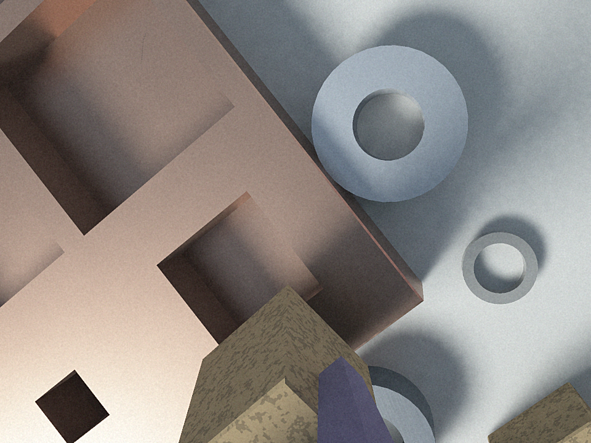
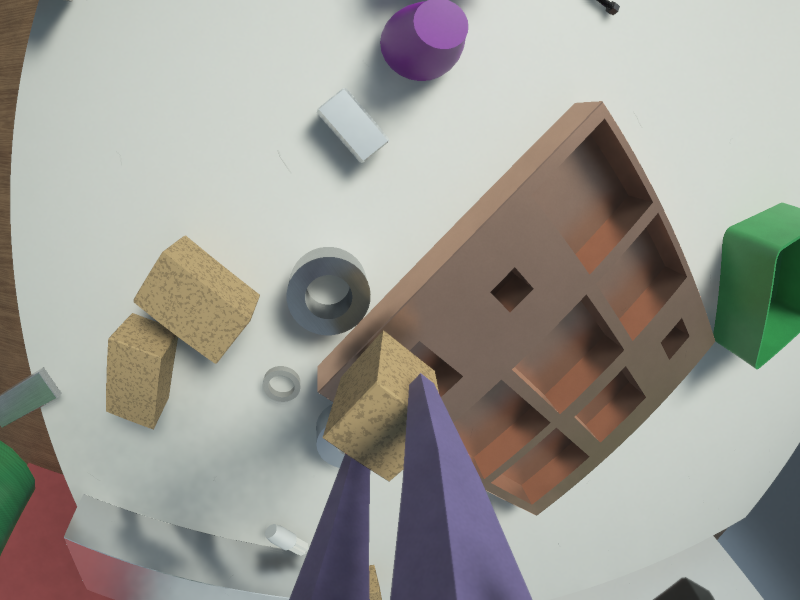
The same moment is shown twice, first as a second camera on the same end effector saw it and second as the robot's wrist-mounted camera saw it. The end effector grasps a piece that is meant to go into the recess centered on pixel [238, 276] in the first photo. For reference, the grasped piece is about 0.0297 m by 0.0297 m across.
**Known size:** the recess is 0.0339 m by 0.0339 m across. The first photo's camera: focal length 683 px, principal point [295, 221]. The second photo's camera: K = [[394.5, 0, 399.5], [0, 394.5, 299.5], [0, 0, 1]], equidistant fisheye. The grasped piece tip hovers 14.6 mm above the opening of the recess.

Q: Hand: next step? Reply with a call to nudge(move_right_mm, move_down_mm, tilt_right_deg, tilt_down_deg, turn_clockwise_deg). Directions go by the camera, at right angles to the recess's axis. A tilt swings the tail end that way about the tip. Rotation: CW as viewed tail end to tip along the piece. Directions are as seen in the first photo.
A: nudge(-15.9, -18.7, -9, -9, 3)

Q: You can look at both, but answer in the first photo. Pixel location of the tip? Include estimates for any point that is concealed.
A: [285, 360]

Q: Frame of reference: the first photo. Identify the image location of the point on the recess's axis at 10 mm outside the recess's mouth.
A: [228, 283]

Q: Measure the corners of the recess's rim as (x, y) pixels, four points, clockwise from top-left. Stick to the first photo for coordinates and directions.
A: [156, 265], [246, 191], [323, 288], [230, 359]

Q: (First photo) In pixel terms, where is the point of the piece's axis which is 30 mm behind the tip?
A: [283, 424]

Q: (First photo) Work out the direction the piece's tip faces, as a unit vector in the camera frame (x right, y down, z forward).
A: [0.00, -0.26, 0.97]

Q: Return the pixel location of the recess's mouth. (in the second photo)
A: [418, 382]

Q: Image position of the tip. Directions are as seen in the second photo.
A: [387, 373]

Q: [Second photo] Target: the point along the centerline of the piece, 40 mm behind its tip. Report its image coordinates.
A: [384, 421]

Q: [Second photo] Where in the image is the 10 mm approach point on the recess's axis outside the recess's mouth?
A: [423, 393]

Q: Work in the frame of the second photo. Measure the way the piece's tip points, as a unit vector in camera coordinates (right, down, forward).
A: [0.00, -0.26, 0.97]

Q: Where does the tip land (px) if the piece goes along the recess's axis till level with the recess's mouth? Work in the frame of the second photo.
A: [382, 357]

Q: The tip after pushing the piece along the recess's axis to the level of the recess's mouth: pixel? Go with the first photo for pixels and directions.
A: [294, 344]

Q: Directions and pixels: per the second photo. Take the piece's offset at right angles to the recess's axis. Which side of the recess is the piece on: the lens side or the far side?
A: the lens side

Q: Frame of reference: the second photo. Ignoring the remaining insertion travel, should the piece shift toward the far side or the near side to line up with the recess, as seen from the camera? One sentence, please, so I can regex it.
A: It should shift toward the far side.
